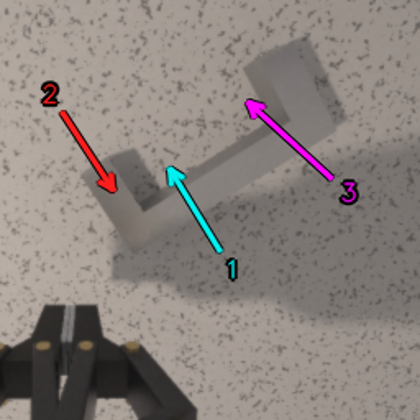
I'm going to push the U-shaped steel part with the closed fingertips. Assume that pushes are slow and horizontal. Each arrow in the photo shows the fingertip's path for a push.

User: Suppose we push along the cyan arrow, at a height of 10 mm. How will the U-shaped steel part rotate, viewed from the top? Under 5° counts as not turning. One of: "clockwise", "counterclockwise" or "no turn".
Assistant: clockwise
